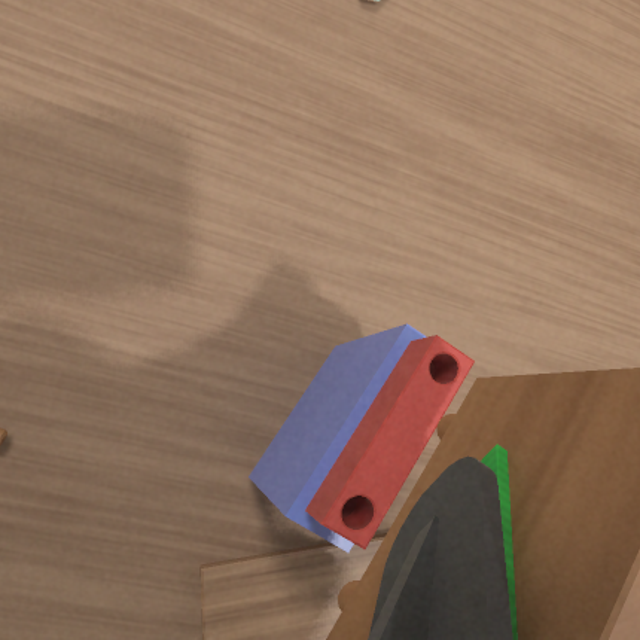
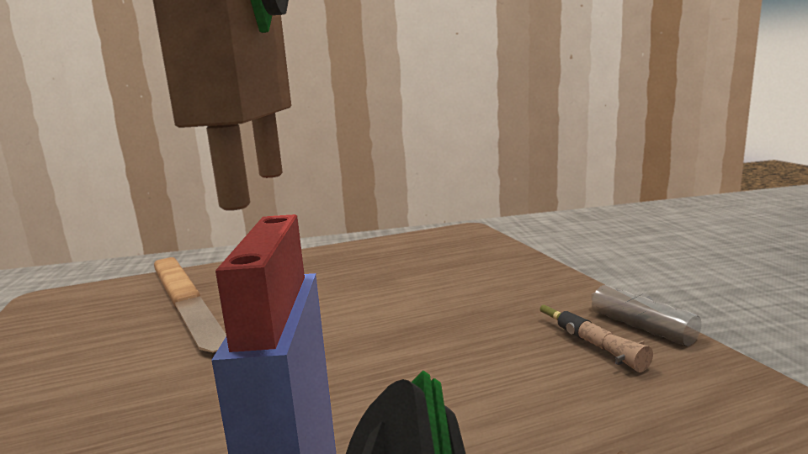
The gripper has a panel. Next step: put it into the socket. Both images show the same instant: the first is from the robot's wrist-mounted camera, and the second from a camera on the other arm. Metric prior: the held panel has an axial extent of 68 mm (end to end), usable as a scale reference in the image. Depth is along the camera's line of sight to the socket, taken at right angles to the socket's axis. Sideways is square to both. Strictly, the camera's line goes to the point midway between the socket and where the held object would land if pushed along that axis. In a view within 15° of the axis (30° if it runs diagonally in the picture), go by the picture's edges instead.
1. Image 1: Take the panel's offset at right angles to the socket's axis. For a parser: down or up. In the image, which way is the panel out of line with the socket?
down
